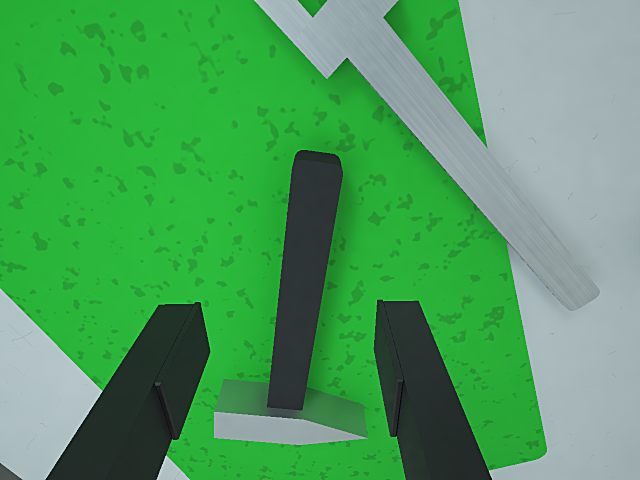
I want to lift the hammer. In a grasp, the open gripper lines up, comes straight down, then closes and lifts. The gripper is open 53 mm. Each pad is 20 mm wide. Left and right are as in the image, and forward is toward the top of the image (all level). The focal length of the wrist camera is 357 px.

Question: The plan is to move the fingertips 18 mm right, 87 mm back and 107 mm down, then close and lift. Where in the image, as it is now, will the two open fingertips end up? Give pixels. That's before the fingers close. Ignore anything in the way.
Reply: [294, 321] and [370, 320]

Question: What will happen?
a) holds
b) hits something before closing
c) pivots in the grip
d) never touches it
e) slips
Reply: b

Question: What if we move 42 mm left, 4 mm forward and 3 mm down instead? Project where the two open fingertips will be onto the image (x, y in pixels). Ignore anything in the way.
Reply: [74, 310] and [242, 307]
